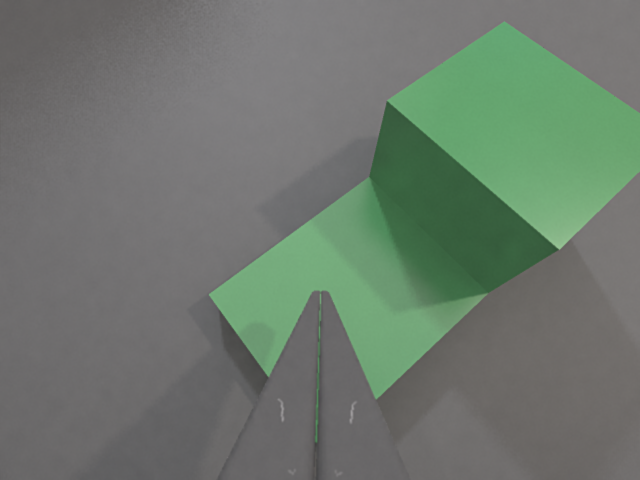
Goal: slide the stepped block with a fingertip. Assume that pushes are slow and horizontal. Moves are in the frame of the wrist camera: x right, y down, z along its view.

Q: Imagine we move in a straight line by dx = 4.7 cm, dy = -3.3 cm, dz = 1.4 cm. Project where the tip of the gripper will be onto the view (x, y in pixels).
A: (483, 177)

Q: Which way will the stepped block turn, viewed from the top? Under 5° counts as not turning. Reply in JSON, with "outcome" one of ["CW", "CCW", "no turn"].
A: {"outcome": "no turn"}
